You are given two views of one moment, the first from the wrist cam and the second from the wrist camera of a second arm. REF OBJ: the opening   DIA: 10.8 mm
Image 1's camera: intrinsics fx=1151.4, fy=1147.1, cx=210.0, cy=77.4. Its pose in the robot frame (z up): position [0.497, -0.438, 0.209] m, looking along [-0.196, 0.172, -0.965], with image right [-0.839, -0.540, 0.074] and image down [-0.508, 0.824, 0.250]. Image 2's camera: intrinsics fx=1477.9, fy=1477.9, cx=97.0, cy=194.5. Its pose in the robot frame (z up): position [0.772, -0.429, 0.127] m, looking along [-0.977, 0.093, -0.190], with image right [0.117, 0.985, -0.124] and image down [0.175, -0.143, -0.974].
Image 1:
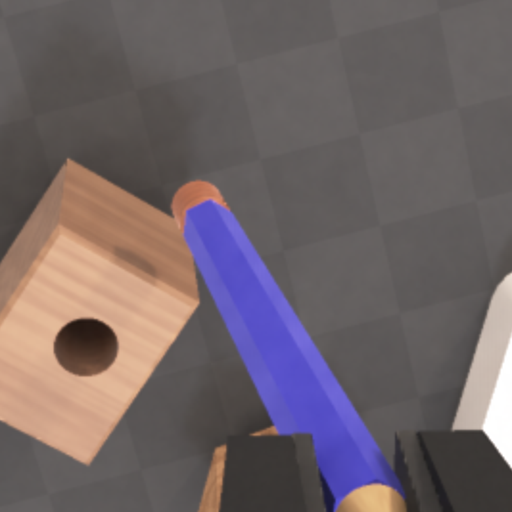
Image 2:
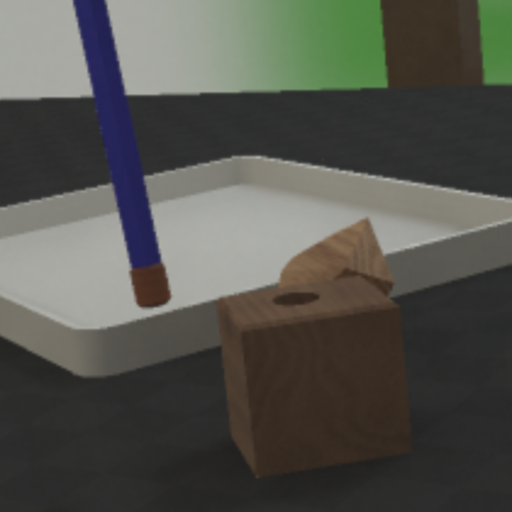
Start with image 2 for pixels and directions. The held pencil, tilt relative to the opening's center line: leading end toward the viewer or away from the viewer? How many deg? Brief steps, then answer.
If it were straight, the held pencil would be seen about 75° from end-on
It's seen about 79° from end-on
Its tail end leans 79 - 75 = 4° away from the viewer, so its leading end points toward the viewer
=> 4 degrees toward
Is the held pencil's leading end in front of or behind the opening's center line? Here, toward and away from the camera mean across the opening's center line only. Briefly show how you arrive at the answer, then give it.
Image 2: leading end at [154, 305], opening at [295, 298]
Image 1: leading end at [195, 202], opening at [86, 347]
Let g be the gap along the axis, d the offset away from image 2's camera, and s the offset to the right in image 2
s ≈ -31.6 mm
In image 2 it looks 1.5 mm out along the axis: 0.96 g + 0.27 d + 0.01 s = 1.5
In image 1 it looks 15.8 mm across the axis (right is positive): 0.79 d - 0.61 s = 15.8
Solving: g = 3.1 mm, d = -4.4 mm
=> in front
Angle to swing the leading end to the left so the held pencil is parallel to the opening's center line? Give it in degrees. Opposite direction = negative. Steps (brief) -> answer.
Leading end at [154, 305]
50 mm back along its center line: [107, 86]
If it were straight, that would be at [128, 84]
The difference has a component of 21.5 px to the left
At about 4.55 px/mm, that's 21.5 / 4.55 = 4.7 mm
Its tail end leans asin(4.7 / 50) = 5° that way, so its leading end points to the right
=> +5
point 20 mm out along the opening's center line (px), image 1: [82, 411]
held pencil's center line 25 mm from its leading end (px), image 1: [229, 263]
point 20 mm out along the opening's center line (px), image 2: [286, 212]
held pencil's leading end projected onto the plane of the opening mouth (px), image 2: [156, 318]
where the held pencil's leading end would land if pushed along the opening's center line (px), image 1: [194, 195]
